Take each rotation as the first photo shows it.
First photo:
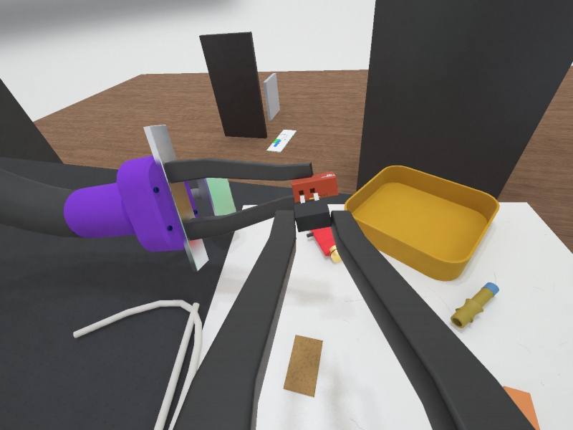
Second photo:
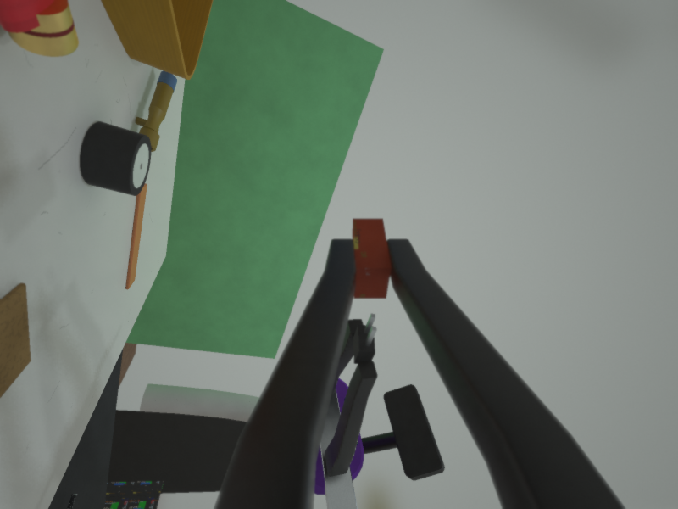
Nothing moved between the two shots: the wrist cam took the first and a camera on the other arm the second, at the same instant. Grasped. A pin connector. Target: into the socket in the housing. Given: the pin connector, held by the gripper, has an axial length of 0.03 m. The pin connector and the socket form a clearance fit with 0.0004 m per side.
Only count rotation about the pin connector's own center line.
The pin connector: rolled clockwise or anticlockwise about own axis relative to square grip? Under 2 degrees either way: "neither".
Anticlockwise
